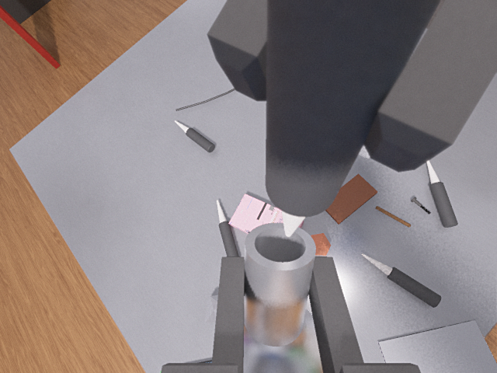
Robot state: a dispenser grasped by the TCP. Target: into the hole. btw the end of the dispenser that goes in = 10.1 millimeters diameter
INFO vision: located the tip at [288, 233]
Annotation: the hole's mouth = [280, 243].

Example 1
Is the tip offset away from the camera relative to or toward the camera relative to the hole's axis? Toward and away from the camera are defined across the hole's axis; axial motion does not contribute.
away

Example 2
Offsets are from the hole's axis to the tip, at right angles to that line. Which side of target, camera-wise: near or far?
Far.

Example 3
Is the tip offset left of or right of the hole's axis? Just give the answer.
right

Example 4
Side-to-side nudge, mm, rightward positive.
-2.3 mm
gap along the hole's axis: 1.0 mm
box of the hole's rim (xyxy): [254, 228, 305, 262]
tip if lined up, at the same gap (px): [280, 241]
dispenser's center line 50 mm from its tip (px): [309, 148]
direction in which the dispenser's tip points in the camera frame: [0.05, 0.44, 0.90]

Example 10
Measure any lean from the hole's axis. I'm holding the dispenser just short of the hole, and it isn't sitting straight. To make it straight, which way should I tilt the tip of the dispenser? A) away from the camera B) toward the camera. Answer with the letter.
B

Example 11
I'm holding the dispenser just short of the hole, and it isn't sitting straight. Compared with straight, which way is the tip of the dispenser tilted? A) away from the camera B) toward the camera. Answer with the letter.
A
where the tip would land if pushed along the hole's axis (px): [288, 235]
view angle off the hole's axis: 49.2°
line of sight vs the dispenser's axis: 17.7°
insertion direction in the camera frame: [-0.02, 0.86, 0.50]
